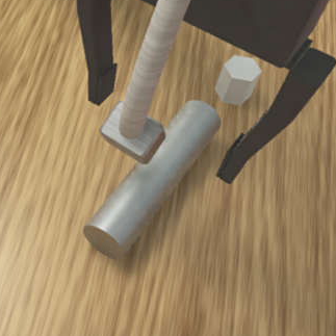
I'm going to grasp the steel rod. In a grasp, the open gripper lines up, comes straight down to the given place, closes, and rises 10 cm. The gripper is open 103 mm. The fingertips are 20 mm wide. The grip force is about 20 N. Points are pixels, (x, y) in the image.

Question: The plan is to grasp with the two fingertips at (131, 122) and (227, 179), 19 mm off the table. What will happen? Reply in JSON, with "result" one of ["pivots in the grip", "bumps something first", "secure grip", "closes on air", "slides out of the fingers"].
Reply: {"result": "pivots in the grip"}
